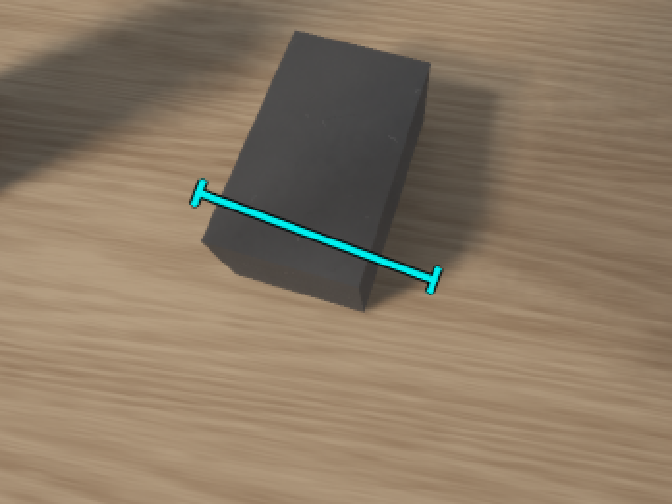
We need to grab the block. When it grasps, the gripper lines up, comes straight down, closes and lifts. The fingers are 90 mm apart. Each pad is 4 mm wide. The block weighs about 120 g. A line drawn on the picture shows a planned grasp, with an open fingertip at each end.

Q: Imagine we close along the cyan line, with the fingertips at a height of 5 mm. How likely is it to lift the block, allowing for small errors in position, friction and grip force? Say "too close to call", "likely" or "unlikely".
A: likely
